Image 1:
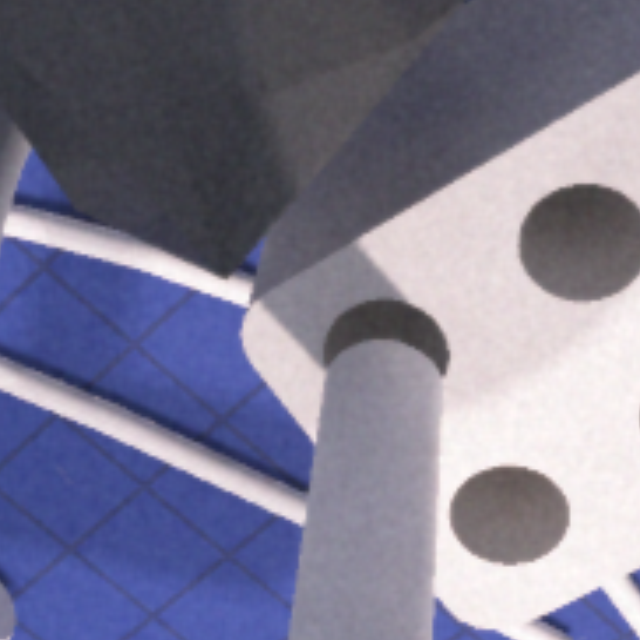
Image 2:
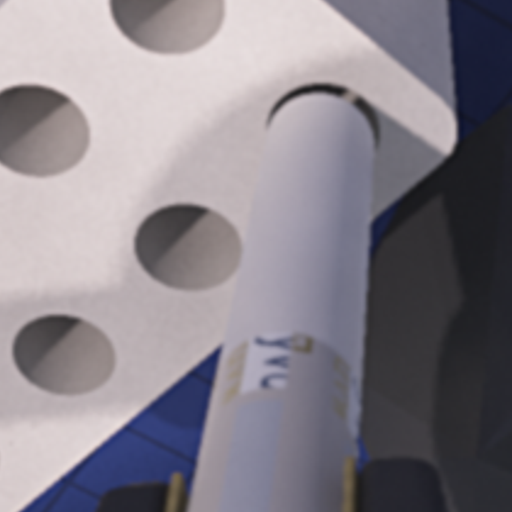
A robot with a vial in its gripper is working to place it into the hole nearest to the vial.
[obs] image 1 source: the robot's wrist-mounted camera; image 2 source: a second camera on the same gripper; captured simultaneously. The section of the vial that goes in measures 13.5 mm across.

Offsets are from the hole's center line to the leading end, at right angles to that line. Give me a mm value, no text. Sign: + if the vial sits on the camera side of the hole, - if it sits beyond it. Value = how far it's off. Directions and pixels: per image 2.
1.2

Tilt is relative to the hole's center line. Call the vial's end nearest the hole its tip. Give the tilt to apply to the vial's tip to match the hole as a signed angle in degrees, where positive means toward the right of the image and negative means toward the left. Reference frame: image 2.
-2°

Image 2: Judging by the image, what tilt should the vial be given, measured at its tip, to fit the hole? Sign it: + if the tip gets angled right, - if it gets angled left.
-2°

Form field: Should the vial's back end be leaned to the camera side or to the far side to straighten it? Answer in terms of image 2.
The back end should be leaned 9° to the far side.
